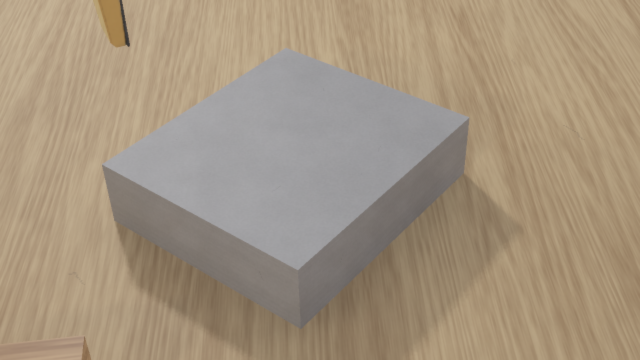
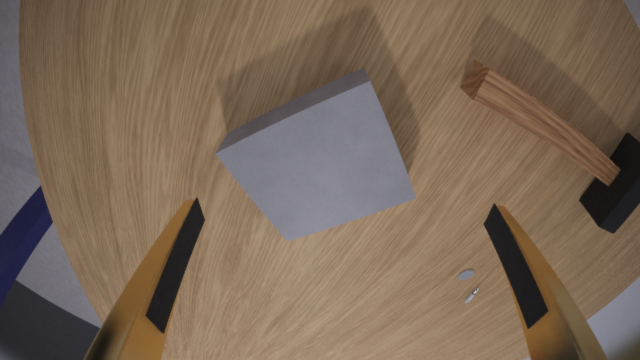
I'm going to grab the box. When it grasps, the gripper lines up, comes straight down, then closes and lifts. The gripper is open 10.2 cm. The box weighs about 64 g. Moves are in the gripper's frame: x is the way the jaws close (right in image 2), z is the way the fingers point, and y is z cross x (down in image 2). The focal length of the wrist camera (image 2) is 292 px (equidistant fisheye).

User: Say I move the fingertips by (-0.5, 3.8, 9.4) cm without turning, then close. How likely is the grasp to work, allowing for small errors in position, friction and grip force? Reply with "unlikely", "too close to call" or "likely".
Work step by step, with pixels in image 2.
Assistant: Open fingertips: (253, 154) and (404, 158)
Their height above the table: 1.4 cm
Way in: a finger hits the box at (250, 171).
Answer: unlikely

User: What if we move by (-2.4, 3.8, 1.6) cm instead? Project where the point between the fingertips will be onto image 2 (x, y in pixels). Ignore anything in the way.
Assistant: (290, 246)
